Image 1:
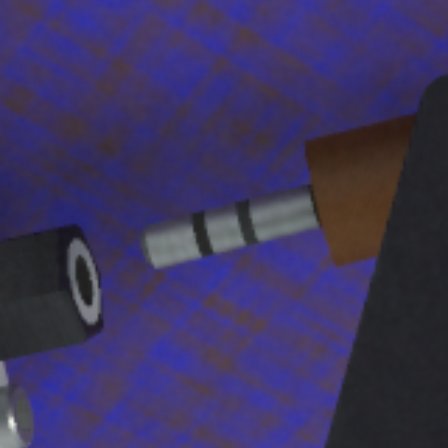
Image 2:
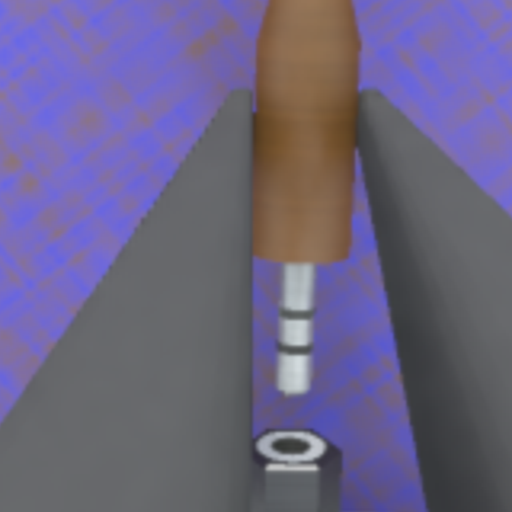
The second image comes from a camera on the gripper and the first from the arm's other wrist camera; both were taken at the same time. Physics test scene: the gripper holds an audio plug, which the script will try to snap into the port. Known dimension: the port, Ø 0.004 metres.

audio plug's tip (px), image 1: (144, 248)
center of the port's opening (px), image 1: (83, 281)
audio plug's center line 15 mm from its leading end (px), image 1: (333, 200)
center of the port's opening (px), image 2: (291, 446)
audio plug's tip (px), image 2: (292, 391)
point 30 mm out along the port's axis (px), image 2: (297, 148)
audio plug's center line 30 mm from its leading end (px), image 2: (306, 90)
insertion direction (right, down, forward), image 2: [-0.01, 0.98, 0.19]
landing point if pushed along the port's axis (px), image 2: (292, 434)
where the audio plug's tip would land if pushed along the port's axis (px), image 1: (89, 261)

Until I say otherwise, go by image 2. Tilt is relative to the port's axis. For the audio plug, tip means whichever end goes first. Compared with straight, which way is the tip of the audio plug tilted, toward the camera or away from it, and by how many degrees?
Toward the camera, 6°

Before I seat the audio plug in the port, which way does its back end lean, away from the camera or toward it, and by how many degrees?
Away from the camera, by 6 degrees.

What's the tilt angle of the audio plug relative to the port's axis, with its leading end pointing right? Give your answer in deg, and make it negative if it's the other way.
-1

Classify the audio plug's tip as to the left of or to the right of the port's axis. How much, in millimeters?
right, 0.1 mm

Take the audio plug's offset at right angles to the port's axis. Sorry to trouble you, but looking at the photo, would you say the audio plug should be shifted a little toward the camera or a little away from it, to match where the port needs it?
toward

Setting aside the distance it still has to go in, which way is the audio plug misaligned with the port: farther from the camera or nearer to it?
Farther
